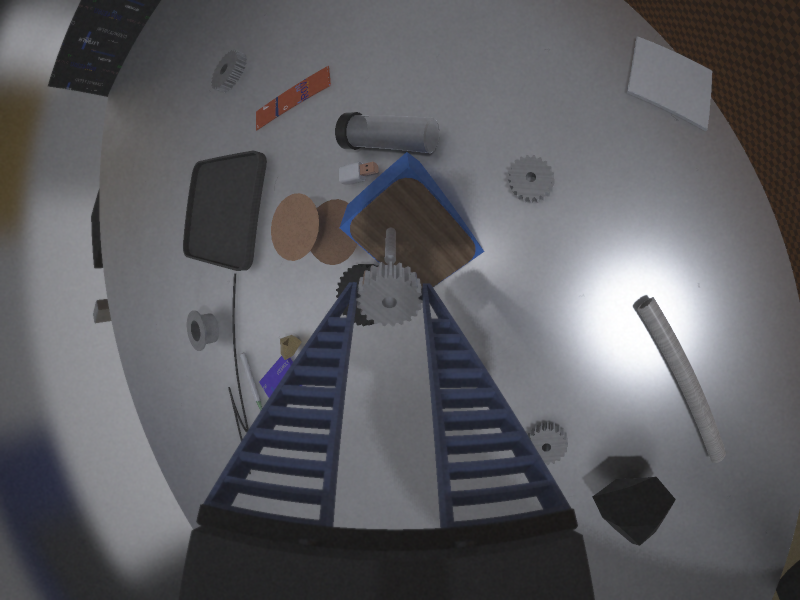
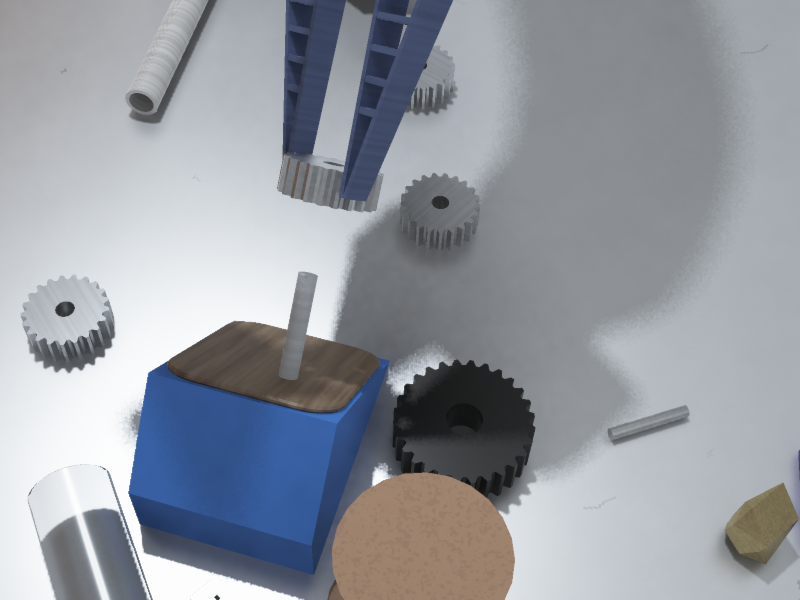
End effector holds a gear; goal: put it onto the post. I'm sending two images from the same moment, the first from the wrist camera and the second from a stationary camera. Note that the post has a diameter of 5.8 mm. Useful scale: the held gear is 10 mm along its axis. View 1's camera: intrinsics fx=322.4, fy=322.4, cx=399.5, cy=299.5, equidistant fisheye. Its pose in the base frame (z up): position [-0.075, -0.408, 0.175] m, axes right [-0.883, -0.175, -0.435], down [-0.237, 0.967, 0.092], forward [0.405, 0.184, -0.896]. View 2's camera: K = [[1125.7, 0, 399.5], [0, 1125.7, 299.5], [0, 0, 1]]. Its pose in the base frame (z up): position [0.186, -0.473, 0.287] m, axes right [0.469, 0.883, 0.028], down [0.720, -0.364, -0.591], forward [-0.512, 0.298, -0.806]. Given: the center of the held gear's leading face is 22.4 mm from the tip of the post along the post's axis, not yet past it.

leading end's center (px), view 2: (326, 199)
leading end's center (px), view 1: (389, 288)
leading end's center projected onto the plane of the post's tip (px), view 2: (312, 274)
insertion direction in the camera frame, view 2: [-0.21, 0.95, 0.22]
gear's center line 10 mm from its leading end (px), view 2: (333, 165)
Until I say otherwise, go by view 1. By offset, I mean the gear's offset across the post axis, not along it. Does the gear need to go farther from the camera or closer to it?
Closer to the camera, by 1 mm.
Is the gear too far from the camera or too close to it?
Too far from the camera, by 1 mm.
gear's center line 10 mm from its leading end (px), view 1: (389, 302)
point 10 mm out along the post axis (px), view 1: (390, 270)
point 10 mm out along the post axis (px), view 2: (314, 241)
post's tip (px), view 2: (308, 274)
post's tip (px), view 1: (390, 259)
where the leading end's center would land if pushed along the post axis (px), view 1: (390, 261)
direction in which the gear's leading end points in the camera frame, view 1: [-0.01, -0.63, 0.77]
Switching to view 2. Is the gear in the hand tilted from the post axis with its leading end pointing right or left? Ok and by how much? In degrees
0 degrees
